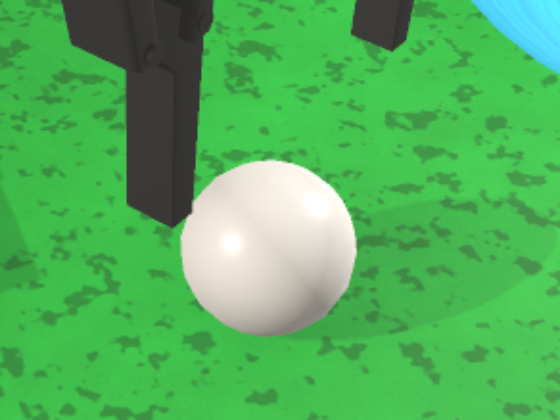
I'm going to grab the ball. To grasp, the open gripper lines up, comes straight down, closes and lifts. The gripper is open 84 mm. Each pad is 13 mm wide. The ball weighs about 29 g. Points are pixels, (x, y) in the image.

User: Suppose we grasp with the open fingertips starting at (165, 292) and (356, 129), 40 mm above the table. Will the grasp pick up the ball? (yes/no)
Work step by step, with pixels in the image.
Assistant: Way in: clear.
The fingers overlap it by 5 mm from their tips.
They meet a corner or a slope.
That's too steep for friction to hold.
Answer: no
